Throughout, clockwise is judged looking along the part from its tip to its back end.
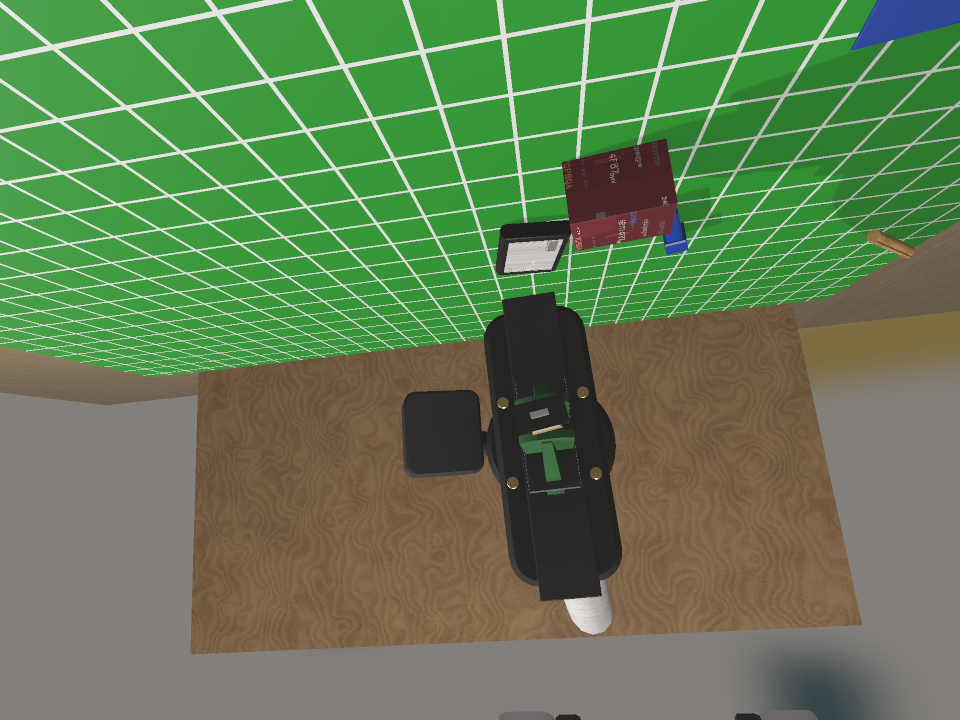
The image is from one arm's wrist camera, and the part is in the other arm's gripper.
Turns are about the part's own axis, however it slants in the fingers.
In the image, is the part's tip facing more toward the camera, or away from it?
Toward
